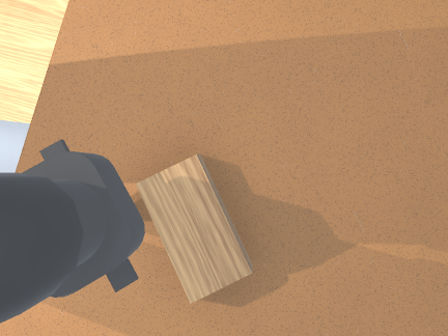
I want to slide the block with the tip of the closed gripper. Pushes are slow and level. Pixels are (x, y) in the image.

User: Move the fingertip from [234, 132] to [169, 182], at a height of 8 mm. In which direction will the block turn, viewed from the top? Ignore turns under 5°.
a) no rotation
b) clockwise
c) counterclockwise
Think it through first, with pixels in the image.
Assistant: In the image, it goes mostly left.
The center of mass is at [195, 225].
The push's line passes above the center of mass.
Pushing left, above the center of mass, turns it counterclockwise.
Answer: c
